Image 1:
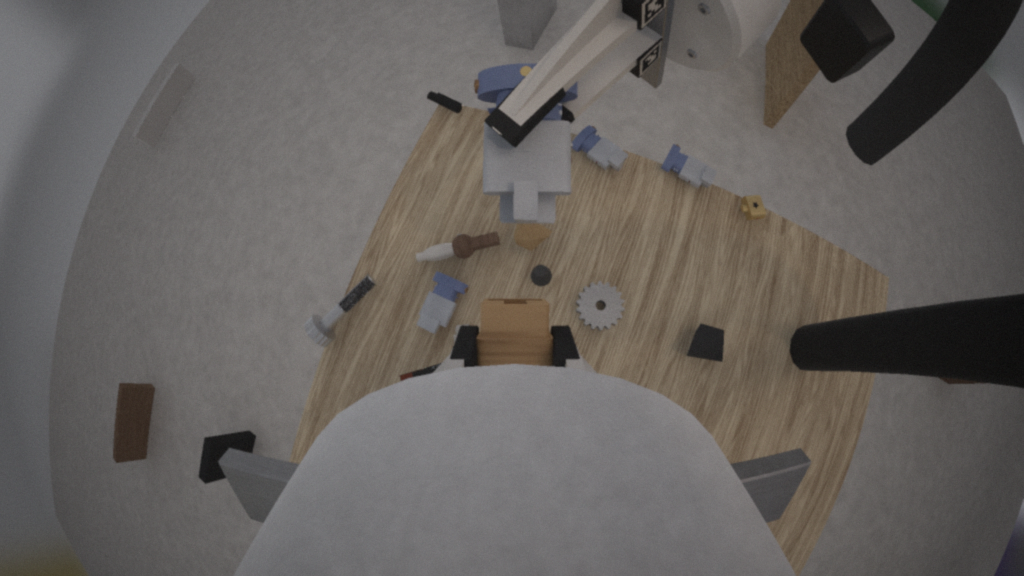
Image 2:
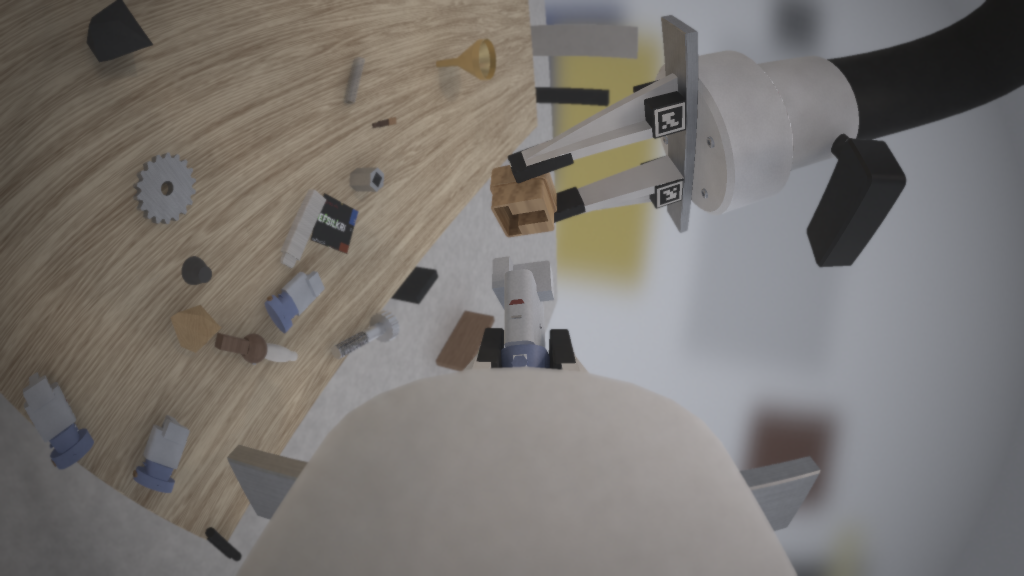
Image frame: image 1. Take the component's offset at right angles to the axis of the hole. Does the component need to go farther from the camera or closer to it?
Farther from the camera, by 2.6 mm.
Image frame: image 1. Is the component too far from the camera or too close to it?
Too close to the camera, by 2.6 mm.
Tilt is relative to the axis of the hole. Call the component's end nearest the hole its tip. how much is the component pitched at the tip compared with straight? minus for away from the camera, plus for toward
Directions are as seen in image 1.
-3°
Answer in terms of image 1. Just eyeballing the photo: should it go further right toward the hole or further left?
It should go further left.
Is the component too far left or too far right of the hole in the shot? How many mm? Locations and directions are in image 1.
Right, 4.5 mm
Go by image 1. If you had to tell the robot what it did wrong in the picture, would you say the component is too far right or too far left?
I'd say it's too far right.
